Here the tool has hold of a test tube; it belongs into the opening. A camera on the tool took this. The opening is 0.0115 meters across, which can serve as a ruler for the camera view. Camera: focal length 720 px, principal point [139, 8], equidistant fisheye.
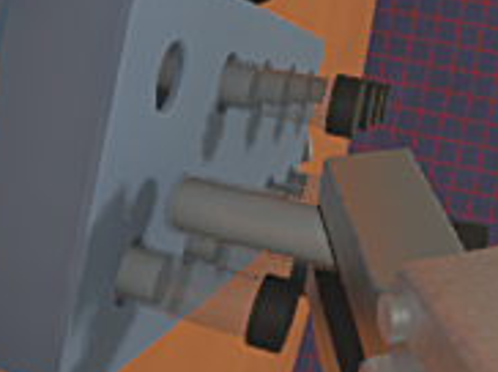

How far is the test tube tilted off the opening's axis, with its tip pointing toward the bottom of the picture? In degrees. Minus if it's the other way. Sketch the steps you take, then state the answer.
Tip at [175, 201]
20 mm back along its center line: [300, 230]
If it were straight, that would be at [299, 233]
The difference has a component of 3.1 px toward the top of the picture
At about 6.7 px/mm, that's 3.1 / 6.7 = 0.5 mm
Its rear end leans asin(0.5 / 20) = 1° that way, so its tip points toward the bottom of the picture
=> +1
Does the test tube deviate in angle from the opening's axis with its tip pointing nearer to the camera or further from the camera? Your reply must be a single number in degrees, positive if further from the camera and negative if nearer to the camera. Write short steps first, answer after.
If it were straight, the test tube would be seen about 73° from end-on
It's seen about 71° from end-on
Its rear end leans 73 - 71 = 2° nearer to the camera, so its tip points further from the camera
=> +2
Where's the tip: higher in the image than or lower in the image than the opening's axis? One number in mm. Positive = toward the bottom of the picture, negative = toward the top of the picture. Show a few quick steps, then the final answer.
Tip at [175, 201], opening at [172, 78]
Gap along the axis ≈ 4.7 mm
Pushed straight in, it lands at [148, 193]
Its miss has a component of 117.4 px toward the bottom of the picture
Scale that way ≈ 6.36 px/mm
Offset = 117.4 / 6.36 = 18.5 mm
=> +18.5
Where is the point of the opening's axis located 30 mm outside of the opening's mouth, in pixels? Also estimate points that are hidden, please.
[362, 118]
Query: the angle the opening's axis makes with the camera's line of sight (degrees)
70
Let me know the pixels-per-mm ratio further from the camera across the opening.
2.3
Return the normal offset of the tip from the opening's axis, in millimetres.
18.6
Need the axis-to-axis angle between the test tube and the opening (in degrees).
2
